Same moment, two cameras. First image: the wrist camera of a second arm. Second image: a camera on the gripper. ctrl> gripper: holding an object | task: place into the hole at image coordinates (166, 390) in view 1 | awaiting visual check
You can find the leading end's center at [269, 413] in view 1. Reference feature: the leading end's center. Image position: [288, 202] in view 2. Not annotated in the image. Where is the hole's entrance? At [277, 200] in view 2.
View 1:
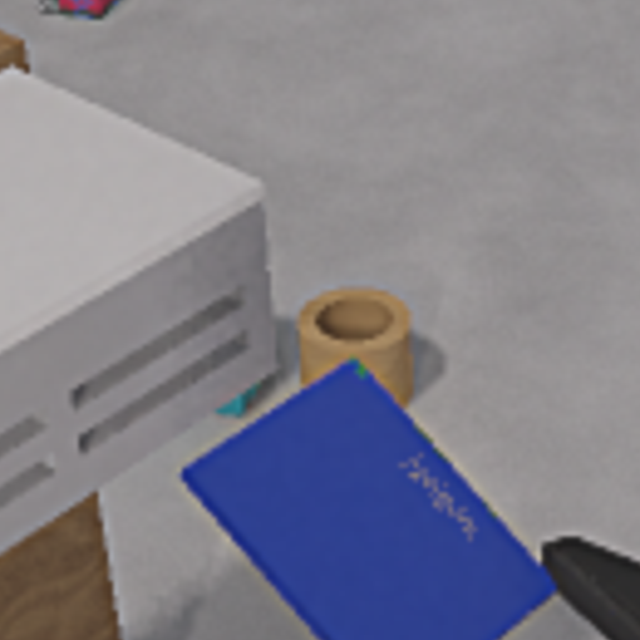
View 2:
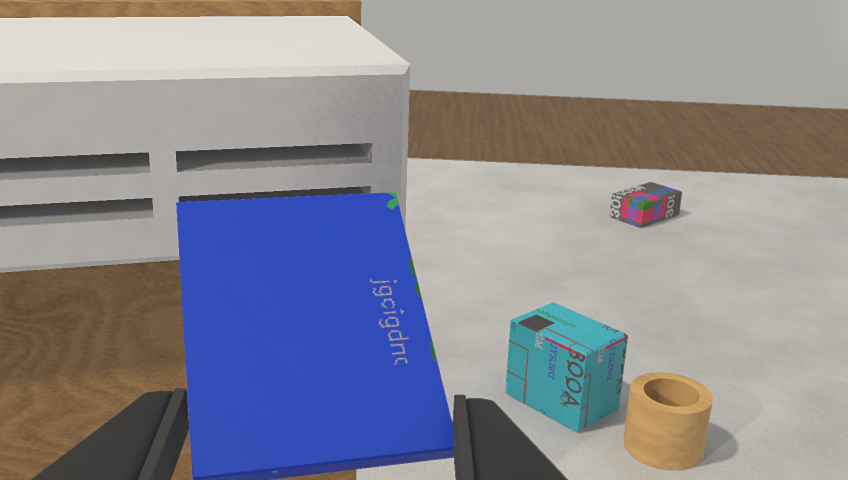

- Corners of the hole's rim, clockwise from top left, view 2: [178, 196], [371, 185], [371, 205], [179, 216]
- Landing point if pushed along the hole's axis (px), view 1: [155, 352]
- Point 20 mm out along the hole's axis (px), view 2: [301, 260]
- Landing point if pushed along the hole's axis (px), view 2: [269, 159]

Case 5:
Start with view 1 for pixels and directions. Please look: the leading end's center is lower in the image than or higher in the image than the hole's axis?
Higher

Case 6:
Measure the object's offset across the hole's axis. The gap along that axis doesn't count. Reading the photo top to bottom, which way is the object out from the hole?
Toward the top
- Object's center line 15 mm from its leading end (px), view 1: [367, 526]

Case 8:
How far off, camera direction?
4.8 mm too close to the camera.

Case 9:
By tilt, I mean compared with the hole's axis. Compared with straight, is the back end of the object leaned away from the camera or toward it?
Away from the camera

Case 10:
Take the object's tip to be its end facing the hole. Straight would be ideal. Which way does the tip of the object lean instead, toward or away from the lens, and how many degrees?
Toward the lens, 23°
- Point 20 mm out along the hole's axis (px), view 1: [304, 467]

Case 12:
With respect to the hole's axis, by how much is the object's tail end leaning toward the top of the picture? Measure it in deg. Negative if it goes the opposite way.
-20

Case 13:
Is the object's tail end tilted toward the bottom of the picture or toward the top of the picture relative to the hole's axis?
Down
